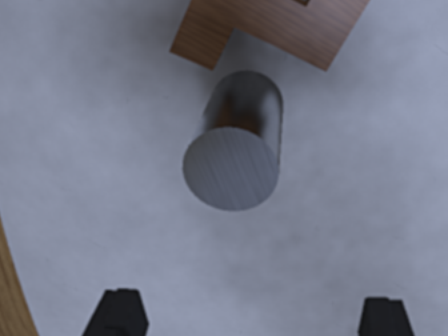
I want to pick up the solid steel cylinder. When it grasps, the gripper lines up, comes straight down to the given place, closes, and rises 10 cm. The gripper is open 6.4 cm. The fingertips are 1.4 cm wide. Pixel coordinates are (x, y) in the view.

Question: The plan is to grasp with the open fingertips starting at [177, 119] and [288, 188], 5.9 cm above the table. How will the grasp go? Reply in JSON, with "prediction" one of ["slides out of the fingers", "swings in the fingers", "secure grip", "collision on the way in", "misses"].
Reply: {"prediction": "secure grip"}
